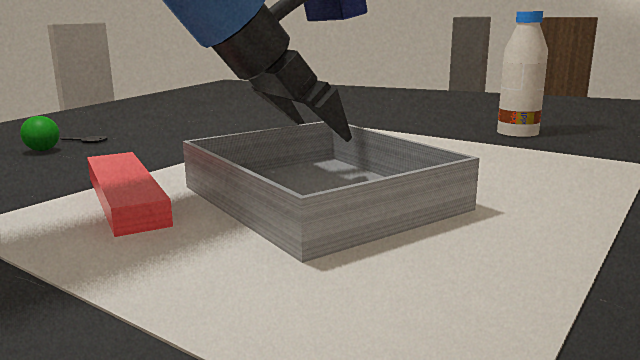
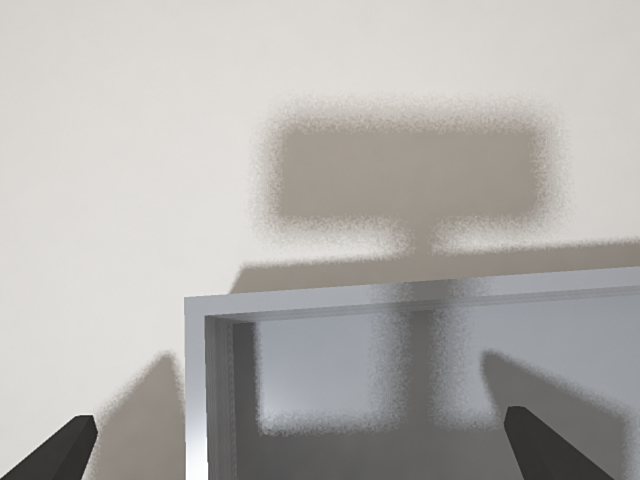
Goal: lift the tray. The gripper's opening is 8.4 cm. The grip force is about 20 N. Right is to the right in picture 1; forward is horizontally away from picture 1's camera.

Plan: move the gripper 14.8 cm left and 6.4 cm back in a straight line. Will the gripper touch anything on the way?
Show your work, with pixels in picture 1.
Path of the gripper's tip: (324, 131) to (154, 148)
Height above the table: 3.7 cm to 3.7 cm
After 12.1 cm, a finger hits the tray at (208, 150).
Answer: Yes
